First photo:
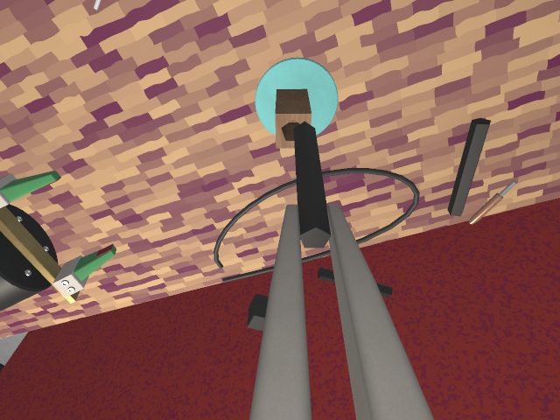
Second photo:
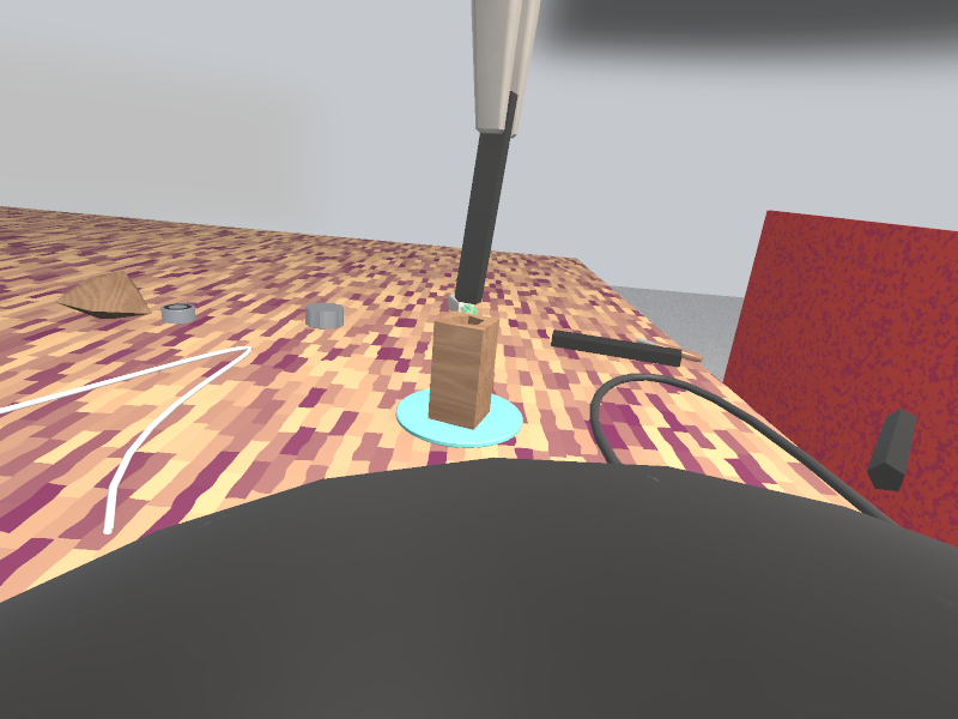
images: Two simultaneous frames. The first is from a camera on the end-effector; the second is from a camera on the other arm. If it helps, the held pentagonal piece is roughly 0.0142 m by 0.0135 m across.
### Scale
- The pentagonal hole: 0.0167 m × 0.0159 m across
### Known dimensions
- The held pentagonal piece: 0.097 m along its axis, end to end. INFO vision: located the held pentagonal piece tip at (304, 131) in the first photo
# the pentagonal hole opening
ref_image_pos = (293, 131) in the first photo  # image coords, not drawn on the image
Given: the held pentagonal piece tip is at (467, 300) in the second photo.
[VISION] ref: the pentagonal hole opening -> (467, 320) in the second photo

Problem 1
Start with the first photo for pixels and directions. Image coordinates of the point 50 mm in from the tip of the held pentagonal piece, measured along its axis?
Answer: (308, 176)
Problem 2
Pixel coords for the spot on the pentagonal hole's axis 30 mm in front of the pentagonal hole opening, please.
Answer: (294, 151)
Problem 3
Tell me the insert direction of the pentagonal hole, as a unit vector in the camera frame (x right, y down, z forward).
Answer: [0.01, -0.61, 0.79]
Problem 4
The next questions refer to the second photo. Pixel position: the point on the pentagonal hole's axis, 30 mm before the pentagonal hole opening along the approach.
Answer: (472, 259)
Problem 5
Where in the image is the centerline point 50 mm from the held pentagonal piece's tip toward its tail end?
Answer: (484, 199)
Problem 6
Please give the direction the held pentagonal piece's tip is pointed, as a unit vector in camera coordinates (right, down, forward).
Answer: [-0.17, 0.93, 0.34]
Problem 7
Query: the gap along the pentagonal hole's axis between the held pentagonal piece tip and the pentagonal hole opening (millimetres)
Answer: 8 mm
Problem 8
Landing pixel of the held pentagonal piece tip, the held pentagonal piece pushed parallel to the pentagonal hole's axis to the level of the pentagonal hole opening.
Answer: (466, 315)
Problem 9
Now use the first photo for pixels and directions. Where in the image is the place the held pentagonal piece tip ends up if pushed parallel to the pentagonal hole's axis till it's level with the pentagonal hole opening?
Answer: (303, 126)
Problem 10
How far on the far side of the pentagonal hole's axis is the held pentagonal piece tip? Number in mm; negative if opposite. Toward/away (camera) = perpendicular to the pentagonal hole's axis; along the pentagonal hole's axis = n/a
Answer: -3
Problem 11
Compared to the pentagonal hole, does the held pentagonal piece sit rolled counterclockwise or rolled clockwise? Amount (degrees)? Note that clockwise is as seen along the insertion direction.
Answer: 0°
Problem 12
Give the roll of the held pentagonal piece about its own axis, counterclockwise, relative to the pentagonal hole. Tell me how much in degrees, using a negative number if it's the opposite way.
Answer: 0
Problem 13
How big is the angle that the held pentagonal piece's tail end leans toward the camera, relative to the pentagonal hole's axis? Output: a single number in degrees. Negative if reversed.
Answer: -5
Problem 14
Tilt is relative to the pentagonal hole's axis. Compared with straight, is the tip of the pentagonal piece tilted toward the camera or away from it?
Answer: The tip is tilted 5° toward the camera.
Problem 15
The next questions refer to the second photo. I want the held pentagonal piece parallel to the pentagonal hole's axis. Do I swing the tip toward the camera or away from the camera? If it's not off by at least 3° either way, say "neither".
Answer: neither
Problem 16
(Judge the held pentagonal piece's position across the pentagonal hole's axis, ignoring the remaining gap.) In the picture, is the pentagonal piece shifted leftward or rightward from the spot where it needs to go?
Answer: It's shifted leftward.
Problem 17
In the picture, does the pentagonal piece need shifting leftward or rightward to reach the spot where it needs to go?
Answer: It needs shifting rightward.
